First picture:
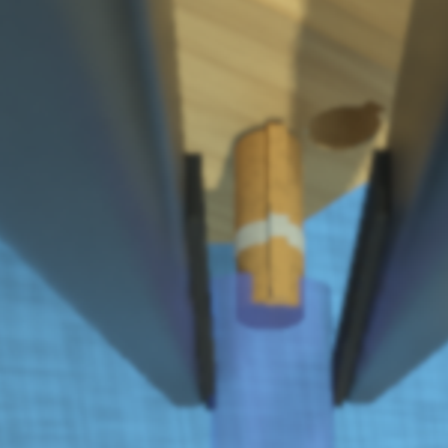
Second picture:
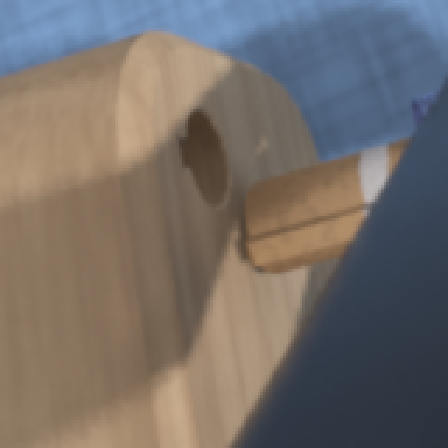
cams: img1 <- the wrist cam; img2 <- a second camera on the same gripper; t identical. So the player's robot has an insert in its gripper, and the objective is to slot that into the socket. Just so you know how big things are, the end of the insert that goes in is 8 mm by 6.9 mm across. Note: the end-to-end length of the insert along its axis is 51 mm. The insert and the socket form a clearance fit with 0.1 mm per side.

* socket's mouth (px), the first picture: [344, 128]
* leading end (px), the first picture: [267, 149]
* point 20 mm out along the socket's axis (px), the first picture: [350, 331]
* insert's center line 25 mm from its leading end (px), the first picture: [272, 398]
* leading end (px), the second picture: [262, 228]
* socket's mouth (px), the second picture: [208, 158]
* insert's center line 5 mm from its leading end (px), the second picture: [326, 210]
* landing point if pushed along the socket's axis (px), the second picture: [250, 232]
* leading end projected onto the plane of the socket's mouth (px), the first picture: [267, 139]

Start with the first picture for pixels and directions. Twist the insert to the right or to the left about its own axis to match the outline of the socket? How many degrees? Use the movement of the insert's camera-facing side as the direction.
right, 27°

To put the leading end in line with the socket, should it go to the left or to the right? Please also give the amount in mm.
right, 8 mm

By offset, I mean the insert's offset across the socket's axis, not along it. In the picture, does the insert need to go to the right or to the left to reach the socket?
It needs to go to the right.

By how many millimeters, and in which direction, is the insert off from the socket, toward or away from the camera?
1 mm away from the camera

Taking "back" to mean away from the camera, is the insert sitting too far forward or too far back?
too far back
